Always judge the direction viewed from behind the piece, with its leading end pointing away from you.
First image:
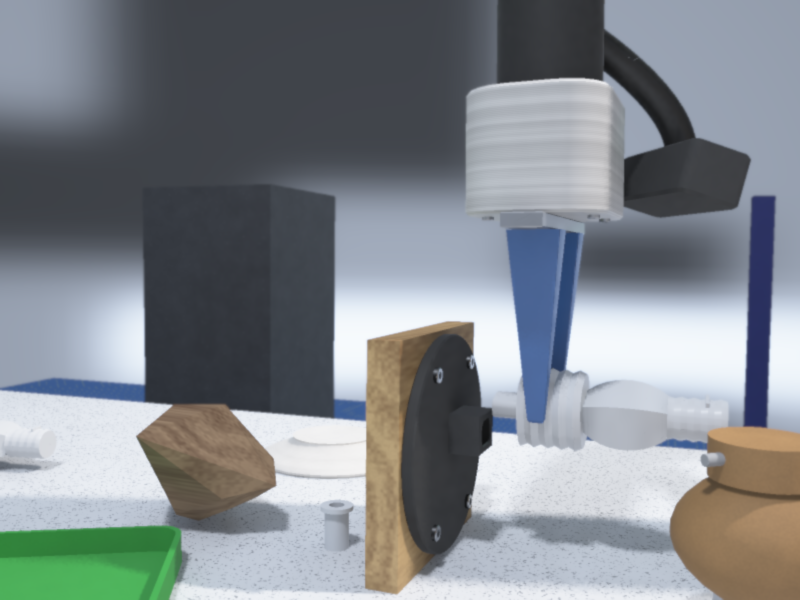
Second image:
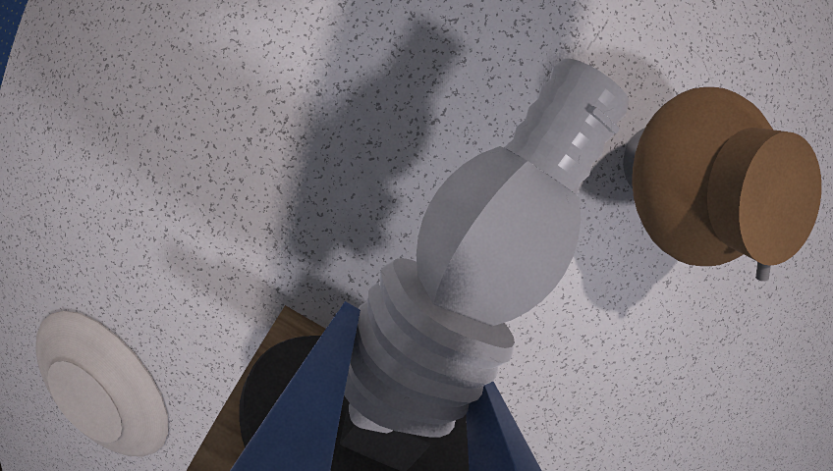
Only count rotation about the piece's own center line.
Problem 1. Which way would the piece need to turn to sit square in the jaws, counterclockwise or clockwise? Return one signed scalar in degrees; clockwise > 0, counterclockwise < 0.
18
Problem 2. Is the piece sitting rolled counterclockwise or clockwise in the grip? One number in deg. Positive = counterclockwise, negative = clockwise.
18
